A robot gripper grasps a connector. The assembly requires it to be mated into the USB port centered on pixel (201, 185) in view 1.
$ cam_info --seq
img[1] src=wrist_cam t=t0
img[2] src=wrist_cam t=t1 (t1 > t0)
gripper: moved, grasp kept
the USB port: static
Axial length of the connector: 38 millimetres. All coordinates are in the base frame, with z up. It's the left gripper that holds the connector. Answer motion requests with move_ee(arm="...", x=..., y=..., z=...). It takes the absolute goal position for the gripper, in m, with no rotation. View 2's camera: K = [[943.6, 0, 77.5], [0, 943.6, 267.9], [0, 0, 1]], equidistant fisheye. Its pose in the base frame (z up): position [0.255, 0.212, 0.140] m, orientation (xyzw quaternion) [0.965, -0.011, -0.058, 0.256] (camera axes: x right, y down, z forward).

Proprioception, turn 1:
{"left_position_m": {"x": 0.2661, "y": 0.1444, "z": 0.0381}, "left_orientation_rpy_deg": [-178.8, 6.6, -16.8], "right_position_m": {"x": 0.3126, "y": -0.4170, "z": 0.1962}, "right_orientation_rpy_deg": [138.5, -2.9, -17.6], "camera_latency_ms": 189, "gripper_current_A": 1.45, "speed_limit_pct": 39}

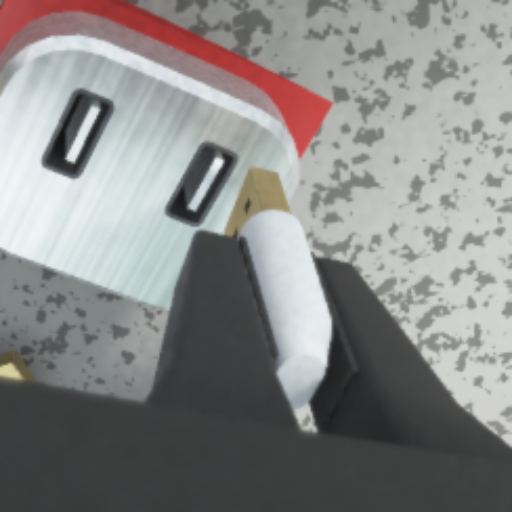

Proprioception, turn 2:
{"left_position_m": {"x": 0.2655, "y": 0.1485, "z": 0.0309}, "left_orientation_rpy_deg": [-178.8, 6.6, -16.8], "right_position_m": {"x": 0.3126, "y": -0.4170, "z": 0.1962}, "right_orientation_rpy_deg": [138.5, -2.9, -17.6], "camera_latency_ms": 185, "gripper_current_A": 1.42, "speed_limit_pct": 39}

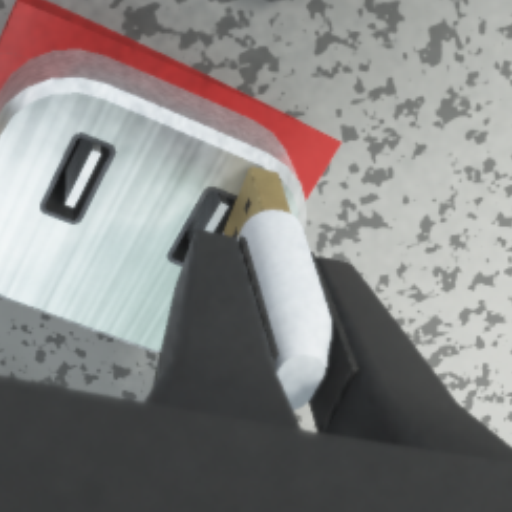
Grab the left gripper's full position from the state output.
{"x": 0.2655, "y": 0.1485, "z": 0.0309}
